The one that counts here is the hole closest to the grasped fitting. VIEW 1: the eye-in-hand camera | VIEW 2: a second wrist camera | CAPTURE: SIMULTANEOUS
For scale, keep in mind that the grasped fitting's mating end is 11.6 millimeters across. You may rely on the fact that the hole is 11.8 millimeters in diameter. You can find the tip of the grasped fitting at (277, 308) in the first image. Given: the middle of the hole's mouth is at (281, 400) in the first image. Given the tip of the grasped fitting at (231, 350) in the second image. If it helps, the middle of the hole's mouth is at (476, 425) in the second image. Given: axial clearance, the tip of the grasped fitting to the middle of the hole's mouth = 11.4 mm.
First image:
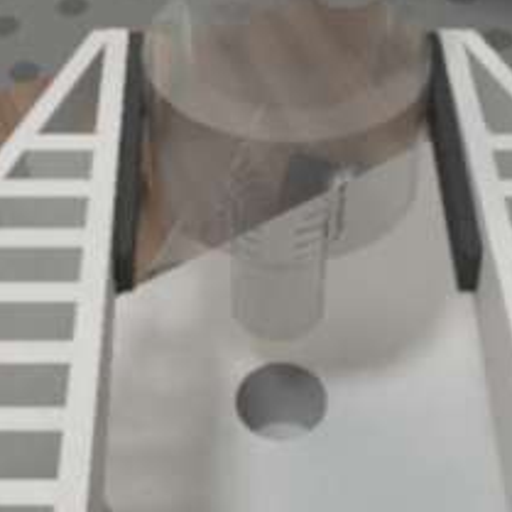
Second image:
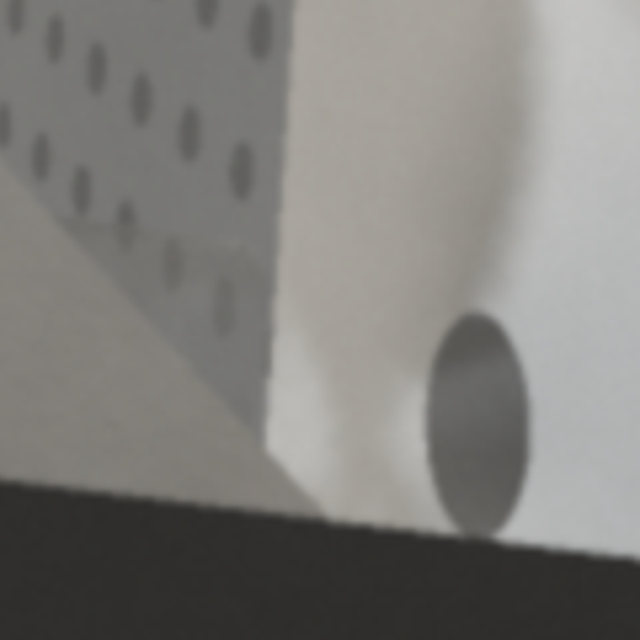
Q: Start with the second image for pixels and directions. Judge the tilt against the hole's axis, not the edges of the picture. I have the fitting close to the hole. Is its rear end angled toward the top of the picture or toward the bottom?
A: Top
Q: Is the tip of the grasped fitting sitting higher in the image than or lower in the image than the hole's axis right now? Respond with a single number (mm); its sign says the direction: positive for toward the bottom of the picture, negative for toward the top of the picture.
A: -3.7
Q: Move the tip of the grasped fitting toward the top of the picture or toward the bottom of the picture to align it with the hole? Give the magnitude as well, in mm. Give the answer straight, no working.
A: down, 3.7 mm
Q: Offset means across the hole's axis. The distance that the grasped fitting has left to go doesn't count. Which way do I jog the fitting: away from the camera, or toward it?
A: toward
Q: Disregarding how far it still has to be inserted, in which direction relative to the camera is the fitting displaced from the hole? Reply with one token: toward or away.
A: away
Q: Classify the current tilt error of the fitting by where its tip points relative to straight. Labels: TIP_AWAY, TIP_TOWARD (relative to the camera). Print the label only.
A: TIP_TOWARD
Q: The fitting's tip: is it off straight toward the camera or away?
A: Toward, by 3°.
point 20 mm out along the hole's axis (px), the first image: (279, 303)
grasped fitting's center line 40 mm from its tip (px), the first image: (286, 54)
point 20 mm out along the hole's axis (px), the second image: (108, 419)
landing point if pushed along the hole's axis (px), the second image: (435, 354)
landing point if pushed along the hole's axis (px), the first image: (278, 362)
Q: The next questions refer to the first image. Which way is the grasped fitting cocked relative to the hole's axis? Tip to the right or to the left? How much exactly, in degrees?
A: left, 2 deg
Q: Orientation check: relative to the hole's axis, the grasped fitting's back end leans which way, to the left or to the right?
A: right
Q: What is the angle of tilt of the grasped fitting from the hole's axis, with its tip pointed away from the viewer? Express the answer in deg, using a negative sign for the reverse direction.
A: -6
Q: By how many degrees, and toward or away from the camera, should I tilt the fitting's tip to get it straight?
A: 6 degrees, away from the camera.
